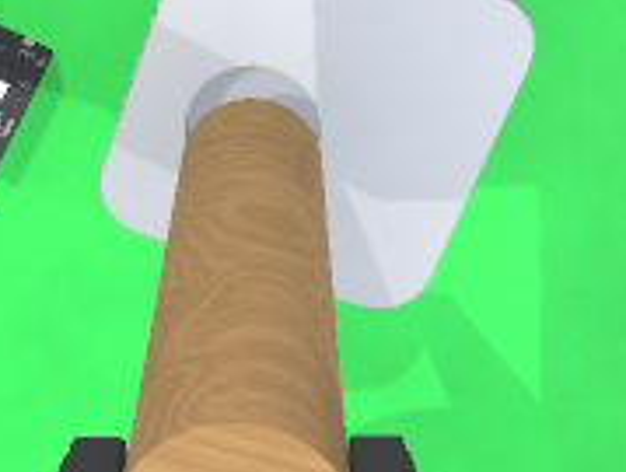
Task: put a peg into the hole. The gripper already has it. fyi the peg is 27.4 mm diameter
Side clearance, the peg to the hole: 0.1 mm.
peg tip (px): (251, 163)
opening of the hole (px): (252, 128)
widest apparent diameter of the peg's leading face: 139 px
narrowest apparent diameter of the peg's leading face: 126 px
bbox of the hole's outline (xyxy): [184, 65, 320, 190]
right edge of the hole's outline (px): (320, 132)
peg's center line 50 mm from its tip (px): (245, 306)
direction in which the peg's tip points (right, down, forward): [0.03, -0.30, 0.95]
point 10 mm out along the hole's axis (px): (251, 150)
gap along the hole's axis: 9 mm
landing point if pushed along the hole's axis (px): (252, 143)
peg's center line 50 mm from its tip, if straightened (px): (245, 306)

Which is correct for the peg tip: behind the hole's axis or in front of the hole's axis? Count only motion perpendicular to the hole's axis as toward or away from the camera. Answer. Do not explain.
behind

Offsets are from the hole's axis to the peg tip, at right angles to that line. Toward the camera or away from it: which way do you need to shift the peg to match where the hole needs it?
Toward

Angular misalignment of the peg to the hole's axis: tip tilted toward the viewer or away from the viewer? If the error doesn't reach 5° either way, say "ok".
ok
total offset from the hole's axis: 3 mm
